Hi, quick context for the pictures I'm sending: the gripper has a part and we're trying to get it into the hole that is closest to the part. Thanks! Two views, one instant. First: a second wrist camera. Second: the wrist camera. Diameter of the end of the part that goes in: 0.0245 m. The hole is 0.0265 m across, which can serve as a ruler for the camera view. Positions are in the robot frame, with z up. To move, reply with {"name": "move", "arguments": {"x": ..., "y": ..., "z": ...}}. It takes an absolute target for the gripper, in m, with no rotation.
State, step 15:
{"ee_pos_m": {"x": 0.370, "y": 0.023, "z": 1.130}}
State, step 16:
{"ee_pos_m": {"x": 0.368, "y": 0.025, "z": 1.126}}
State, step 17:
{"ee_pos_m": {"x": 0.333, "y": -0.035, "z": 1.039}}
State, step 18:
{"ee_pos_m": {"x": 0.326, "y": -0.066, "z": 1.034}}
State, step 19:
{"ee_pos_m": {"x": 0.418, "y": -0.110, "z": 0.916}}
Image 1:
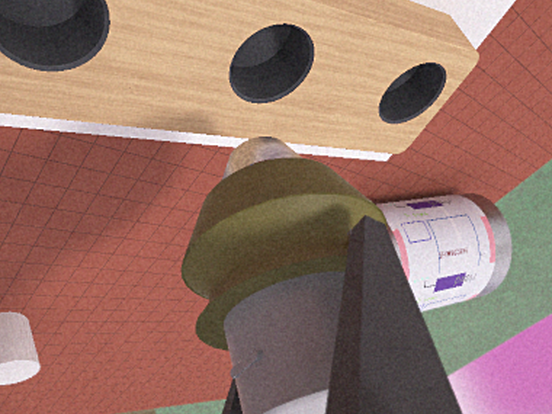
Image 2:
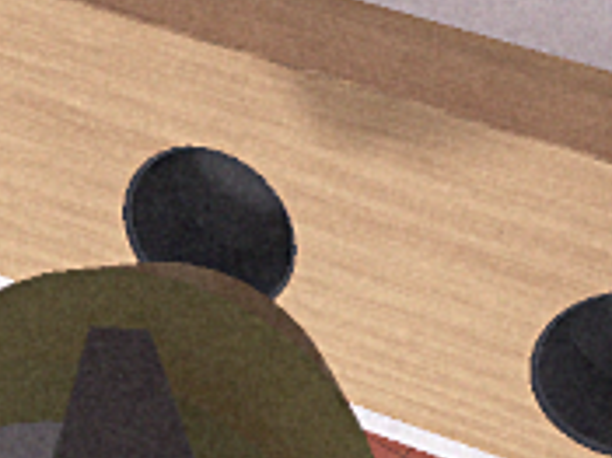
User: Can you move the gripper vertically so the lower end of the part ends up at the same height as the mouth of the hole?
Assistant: {"name": "move", "arguments": {"x": 0.418, "y": -0.110, "z": 0.885}}
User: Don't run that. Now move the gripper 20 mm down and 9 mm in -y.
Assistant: {"name": "move", "arguments": {"x": 0.418, "y": -0.119, "z": 0.896}}
